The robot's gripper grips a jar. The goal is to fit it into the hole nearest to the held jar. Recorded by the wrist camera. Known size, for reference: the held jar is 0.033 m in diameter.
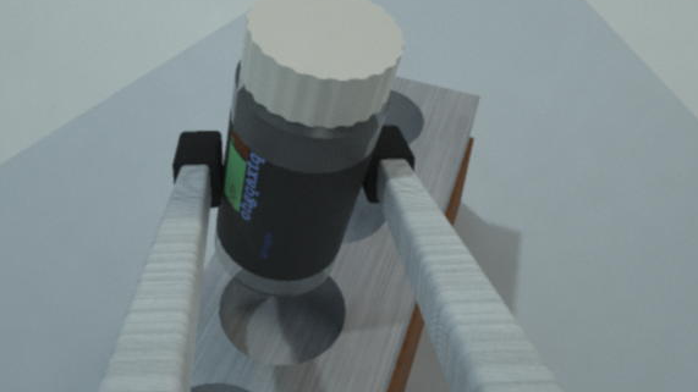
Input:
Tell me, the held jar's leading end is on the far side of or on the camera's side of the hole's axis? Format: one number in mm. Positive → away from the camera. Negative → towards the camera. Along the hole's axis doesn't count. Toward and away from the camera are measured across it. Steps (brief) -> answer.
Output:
Leading end at (274, 248), hole at (282, 307)
Gap along the axis ≈ 22.7 mm
Pushed straight in, it lands at (275, 296)
Its miss has a component of 10.9 px away from the camera
Scale that way ≈ 2.91 px/mm
Offset = 10.9 / 2.91 = 3.7 mm
Final answer: 3.7
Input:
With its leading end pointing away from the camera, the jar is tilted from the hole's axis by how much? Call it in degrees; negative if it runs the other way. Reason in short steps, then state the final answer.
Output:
Leading end at (274, 248)
50 mm back along its center line: (306, 112)
If it were straight, that would be at (273, 106)
The difference has a component of 4.8 px towards the camera
At about 2.95 px/mm, that's 4.8 / 2.95 = 1.6 mm
Its back end leans asin(1.6 / 50) = 2° that way, so its leading end points away from the camera
Final answer: 2
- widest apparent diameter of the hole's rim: 126 px
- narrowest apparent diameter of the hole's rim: 107 px
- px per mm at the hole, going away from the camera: 3.0
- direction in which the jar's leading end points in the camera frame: [-0.12, 0.69, 0.72]
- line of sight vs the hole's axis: 34°
